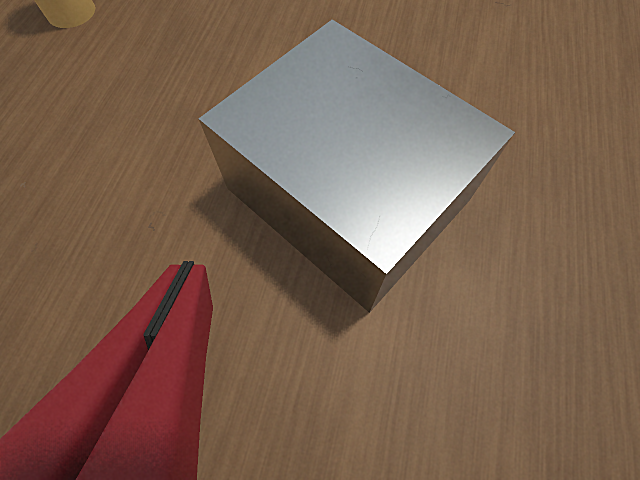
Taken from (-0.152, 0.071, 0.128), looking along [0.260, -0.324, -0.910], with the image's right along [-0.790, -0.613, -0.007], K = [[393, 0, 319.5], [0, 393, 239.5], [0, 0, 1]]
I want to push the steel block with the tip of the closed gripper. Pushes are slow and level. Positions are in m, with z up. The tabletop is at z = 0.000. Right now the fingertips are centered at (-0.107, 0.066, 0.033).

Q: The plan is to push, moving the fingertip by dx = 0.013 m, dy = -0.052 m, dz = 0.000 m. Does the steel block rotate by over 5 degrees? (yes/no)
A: yes
